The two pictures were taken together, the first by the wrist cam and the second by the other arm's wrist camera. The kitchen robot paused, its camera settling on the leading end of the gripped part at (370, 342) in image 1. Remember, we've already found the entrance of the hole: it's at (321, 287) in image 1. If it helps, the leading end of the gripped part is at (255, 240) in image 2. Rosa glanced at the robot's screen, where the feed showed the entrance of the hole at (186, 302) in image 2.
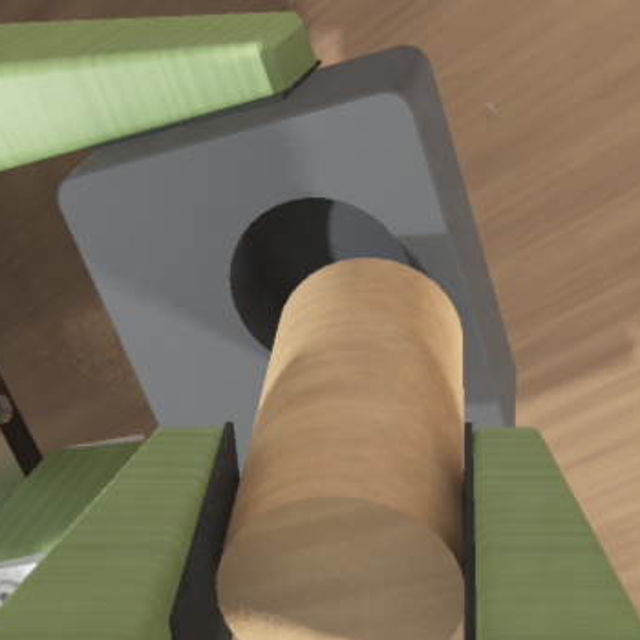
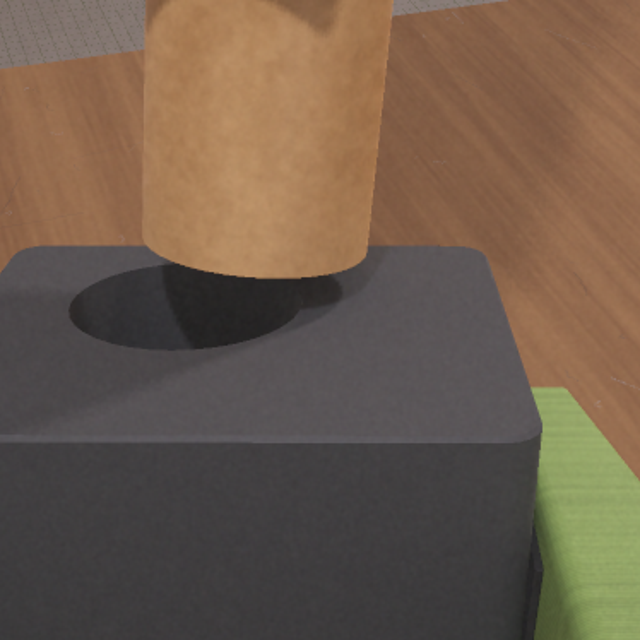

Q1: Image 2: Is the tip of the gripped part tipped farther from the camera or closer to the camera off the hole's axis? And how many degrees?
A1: Closer, 1°
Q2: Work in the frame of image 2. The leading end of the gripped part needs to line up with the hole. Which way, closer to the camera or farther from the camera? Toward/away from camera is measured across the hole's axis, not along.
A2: Closer
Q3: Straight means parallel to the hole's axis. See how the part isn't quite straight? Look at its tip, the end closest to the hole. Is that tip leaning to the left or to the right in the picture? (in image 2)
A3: Left
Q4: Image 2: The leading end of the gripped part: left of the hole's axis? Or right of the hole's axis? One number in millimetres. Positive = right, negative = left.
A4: 7.1
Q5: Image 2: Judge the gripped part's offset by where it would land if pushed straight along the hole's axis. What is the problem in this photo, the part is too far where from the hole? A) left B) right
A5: B
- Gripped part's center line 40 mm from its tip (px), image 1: (346, 552)
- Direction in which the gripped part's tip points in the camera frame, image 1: [0.00, -0.58, 0.82]
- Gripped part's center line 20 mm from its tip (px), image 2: (268, 28)
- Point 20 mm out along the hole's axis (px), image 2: (172, 92)
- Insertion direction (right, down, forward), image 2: [0.00, 0.88, 0.48]
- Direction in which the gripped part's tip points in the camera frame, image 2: [-0.09, 0.89, 0.45]
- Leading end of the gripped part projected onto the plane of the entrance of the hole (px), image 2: (257, 284)
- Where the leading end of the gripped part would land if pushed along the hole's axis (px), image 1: (375, 326)
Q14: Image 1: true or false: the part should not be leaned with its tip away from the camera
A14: false
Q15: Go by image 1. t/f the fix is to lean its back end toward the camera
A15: true
